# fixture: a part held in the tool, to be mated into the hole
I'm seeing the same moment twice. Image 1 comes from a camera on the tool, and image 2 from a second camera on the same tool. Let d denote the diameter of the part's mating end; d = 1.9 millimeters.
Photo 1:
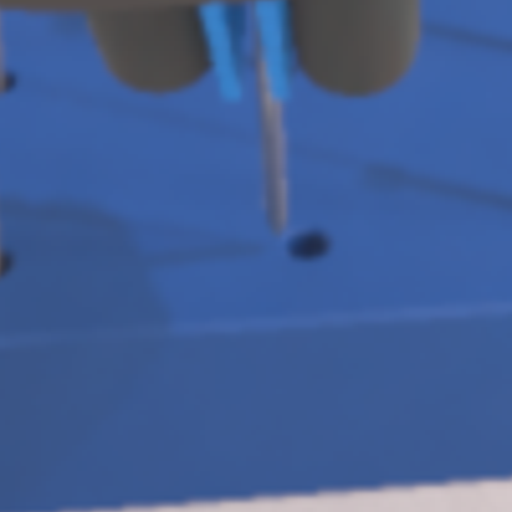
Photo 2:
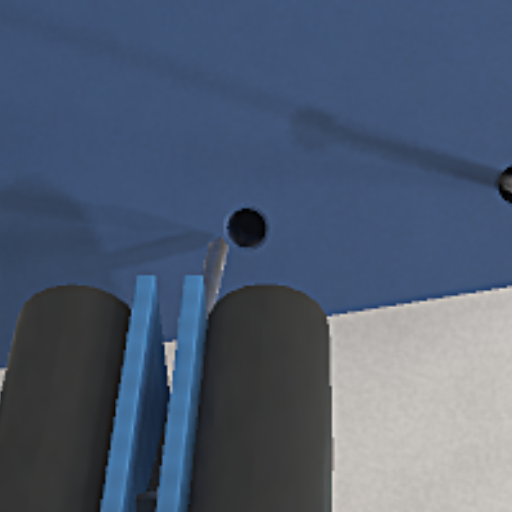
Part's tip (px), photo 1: (277, 236)
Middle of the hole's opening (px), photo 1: (306, 243)
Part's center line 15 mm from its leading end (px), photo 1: (271, 136)
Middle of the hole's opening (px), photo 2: (246, 228)
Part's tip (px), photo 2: (220, 237)
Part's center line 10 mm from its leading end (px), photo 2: (212, 274)
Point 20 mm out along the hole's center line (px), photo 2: (235, 241)
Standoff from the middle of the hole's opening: 1.3 mm
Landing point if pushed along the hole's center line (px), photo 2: (221, 237)
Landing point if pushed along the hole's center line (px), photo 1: (277, 248)

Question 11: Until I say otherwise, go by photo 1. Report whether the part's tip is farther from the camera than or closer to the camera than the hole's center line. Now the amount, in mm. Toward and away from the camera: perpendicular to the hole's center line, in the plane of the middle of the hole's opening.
0.8 mm closer

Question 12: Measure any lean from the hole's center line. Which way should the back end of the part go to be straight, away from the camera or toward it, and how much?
Away from the camera, 17 degrees.

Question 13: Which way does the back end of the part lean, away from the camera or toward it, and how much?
Toward the camera, 17 degrees.

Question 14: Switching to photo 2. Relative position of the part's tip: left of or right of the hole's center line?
Left

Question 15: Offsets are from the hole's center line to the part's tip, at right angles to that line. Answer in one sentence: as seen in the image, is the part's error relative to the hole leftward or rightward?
Its error is leftward.

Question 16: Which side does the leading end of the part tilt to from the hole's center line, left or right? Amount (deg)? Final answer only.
1 degree right
